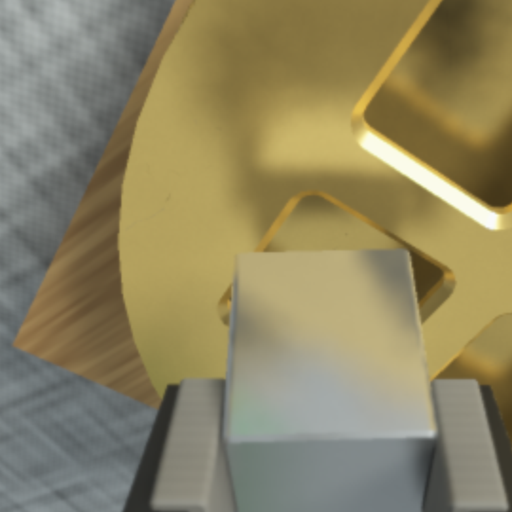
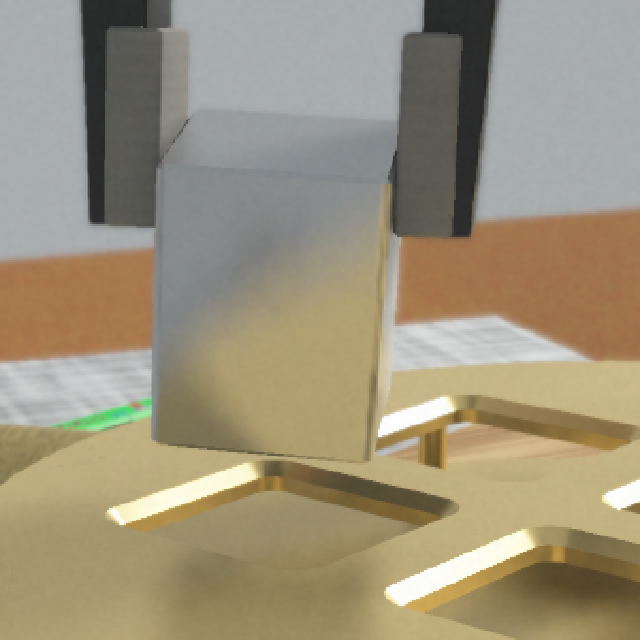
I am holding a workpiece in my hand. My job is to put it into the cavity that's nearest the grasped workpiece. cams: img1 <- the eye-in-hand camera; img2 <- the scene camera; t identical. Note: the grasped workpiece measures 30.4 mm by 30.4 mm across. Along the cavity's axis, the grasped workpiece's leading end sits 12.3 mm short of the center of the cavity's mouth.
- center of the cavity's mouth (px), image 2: [282, 510]
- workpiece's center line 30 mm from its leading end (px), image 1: [327, 443]
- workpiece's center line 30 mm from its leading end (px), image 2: [284, 209]
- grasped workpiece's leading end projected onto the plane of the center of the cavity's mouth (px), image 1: [324, 272]
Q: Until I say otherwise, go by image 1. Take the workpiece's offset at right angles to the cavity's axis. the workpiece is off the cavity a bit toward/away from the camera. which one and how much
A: toward, 6.2 mm
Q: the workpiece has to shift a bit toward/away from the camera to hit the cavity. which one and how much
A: away, 6.2 mm
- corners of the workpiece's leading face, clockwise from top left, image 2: [190, 368], [386, 385], [367, 464], [154, 444]
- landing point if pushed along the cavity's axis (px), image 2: [275, 496]
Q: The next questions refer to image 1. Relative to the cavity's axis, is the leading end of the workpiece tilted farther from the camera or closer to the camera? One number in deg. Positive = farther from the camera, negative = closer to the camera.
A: -7
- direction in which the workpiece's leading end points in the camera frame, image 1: [-0.03, -0.78, 0.63]
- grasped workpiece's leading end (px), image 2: [274, 413]
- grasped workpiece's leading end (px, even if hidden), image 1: [322, 311]
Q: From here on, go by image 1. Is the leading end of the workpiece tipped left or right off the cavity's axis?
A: left
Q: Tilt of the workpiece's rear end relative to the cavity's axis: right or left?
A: right
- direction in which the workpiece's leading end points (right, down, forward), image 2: [-0.02, 0.91, 0.41]
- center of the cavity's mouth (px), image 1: [333, 298]
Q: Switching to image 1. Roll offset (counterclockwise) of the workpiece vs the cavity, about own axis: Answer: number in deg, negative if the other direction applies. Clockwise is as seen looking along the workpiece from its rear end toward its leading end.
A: 33
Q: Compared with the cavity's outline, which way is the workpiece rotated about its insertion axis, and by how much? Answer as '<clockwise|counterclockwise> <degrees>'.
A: counterclockwise 33
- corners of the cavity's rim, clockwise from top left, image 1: [307, 193], [452, 280], [354, 382], [220, 314]
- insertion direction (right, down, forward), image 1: [0.04, -0.70, 0.72]
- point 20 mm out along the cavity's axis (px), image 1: [330, 364]
